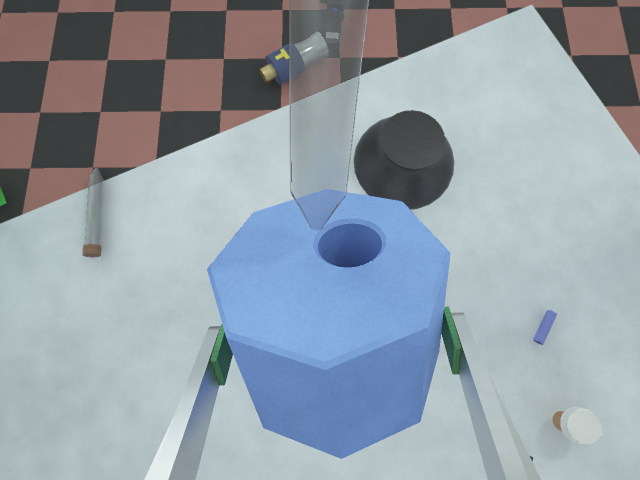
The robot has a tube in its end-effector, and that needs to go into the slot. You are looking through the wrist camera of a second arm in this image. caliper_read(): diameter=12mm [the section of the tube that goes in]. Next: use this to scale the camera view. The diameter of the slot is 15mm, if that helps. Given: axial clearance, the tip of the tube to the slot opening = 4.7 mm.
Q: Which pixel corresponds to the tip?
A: (316, 225)
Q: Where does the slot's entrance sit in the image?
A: (349, 241)
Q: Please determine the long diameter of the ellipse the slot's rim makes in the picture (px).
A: 64 px
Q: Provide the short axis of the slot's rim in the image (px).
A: 43 px
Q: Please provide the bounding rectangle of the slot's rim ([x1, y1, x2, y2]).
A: [317, 220, 381, 264]
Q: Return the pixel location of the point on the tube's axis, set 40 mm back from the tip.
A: (326, 51)
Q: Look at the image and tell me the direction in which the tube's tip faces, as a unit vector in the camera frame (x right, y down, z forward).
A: [-0.05, 0.70, 0.71]
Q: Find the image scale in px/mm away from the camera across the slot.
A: 2.9
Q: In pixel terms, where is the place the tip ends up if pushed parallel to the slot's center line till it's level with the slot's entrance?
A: (318, 241)
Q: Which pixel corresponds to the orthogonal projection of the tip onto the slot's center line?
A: (348, 225)
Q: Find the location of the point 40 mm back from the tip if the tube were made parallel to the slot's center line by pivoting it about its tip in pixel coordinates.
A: (289, 45)
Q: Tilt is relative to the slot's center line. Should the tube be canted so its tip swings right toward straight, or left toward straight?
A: Right
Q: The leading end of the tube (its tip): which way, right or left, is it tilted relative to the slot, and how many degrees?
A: Left, 9°
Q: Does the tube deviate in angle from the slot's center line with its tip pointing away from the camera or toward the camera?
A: away
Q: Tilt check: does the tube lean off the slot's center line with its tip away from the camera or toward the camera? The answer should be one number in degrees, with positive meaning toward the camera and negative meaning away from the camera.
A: -5
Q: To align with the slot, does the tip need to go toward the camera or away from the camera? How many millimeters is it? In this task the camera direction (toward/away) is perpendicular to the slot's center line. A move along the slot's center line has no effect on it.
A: toward, 1.4 mm
